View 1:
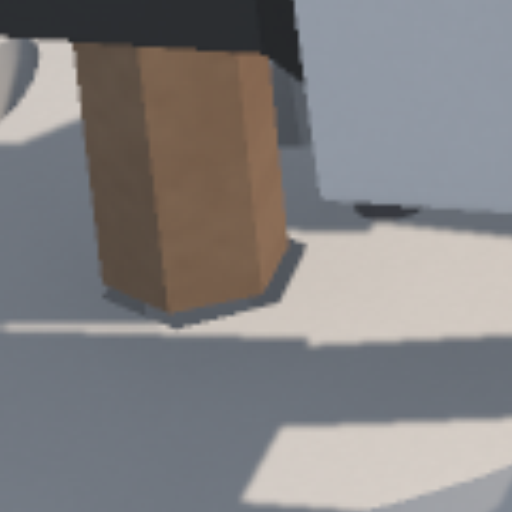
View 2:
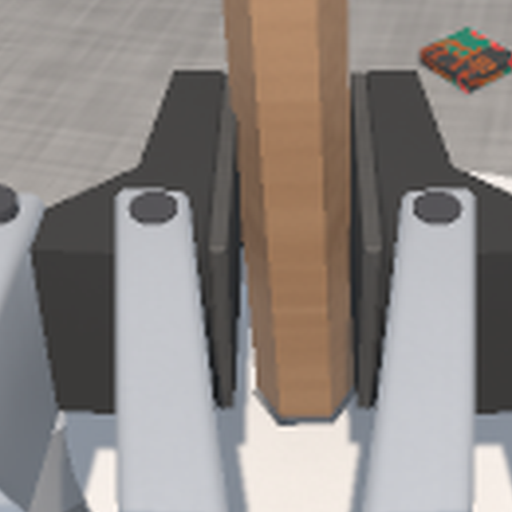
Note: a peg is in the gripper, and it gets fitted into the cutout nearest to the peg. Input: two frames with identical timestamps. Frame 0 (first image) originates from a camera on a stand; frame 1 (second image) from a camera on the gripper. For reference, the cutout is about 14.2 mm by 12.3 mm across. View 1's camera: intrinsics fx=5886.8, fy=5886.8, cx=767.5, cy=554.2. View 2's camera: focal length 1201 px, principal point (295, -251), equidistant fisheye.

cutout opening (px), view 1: (205, 271)
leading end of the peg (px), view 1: (195, 264)
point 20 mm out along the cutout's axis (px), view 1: (158, 10)
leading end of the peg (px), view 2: (305, 384)
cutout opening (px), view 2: (306, 390)
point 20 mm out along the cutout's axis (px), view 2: (294, 284)
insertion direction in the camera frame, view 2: [0.08, 0.95, 0.29]
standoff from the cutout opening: 0.5 mm
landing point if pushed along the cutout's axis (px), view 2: (305, 387)
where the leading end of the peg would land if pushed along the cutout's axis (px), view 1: (196, 271)

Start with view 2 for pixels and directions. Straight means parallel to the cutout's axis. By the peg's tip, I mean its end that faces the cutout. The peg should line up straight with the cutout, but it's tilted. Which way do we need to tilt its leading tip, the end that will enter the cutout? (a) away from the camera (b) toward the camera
b

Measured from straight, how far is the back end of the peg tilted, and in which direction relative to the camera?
3°, toward the camera

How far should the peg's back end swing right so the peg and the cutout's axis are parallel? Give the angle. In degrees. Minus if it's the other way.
-2

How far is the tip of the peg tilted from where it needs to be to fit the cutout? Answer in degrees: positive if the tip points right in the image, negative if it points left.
-2°

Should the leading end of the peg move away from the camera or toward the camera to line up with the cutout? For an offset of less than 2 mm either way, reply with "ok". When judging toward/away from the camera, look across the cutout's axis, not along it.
ok

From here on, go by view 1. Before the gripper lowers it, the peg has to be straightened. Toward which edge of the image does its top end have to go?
Left

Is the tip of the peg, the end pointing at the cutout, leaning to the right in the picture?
No
